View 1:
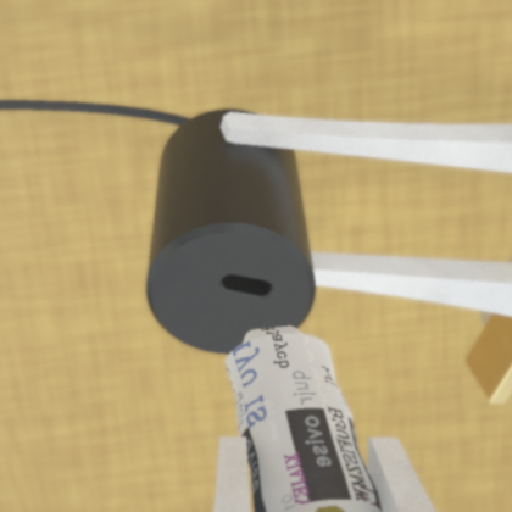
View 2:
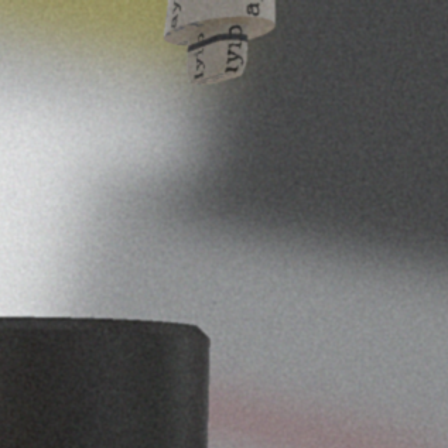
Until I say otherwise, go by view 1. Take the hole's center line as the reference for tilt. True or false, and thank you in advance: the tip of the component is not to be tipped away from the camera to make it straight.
False
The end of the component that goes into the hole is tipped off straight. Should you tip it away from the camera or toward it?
away
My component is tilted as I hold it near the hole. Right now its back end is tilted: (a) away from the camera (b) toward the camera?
a
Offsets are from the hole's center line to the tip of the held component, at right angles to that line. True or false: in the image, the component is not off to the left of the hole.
True
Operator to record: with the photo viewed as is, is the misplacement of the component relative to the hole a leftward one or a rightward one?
Rightward
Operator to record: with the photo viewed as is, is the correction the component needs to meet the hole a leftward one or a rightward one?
Leftward
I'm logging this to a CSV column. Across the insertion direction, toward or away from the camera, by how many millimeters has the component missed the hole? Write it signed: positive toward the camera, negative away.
13.9
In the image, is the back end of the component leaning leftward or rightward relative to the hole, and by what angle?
Rightward, 7°
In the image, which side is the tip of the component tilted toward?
Left
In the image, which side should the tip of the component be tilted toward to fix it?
Right
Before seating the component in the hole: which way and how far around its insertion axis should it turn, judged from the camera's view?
clockwise 15°
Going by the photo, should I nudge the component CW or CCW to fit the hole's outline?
Nudge it 15° CW.
